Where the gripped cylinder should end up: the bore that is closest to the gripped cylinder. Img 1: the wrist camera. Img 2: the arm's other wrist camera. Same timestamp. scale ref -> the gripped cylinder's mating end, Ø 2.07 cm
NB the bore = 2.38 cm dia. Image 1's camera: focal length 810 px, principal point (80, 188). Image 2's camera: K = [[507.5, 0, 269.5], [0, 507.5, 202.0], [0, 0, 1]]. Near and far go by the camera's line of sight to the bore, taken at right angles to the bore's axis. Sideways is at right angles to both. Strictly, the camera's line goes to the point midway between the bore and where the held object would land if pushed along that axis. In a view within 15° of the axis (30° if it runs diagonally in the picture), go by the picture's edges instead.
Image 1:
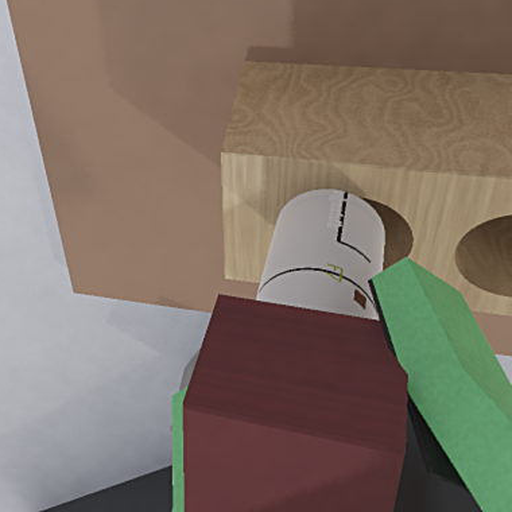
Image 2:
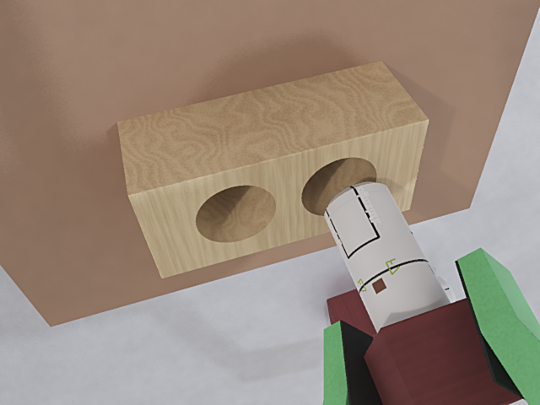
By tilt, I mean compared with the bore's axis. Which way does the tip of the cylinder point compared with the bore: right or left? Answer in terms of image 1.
Right
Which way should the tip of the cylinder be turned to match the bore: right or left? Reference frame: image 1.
Left
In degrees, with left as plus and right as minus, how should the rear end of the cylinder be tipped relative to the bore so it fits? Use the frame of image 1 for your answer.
-1.9°
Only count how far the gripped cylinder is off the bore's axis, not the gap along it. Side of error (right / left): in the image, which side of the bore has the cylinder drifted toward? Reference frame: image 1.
Left
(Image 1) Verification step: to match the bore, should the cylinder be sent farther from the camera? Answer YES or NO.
YES
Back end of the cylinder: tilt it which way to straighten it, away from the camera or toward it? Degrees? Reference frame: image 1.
Away from the camera, 11.3°
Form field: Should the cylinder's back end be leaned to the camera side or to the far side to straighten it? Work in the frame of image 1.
The back end should be leaned 11.3° to the far side.
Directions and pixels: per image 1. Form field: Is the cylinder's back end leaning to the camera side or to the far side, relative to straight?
The back end leans 11.3° to the camera side.
